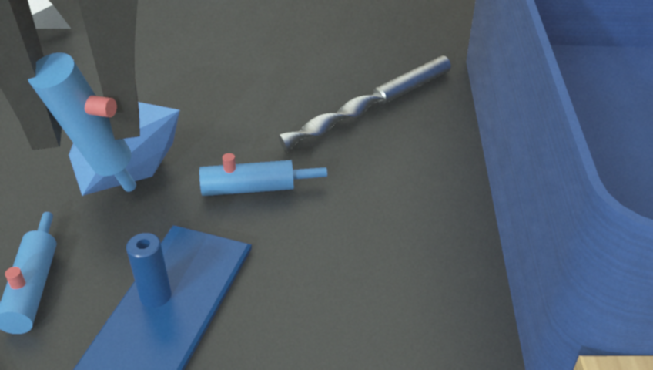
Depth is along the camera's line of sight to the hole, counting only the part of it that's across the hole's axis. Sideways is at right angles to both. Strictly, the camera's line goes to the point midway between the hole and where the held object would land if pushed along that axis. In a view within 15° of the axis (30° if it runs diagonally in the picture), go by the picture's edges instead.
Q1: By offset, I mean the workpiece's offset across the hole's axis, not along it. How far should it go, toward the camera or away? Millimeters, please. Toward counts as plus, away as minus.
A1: +3 mm
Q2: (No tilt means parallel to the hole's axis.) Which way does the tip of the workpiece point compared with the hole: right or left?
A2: Right
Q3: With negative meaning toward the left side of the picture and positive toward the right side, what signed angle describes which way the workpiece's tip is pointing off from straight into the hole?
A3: +13°
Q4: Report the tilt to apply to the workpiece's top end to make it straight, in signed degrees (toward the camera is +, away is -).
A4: -10°
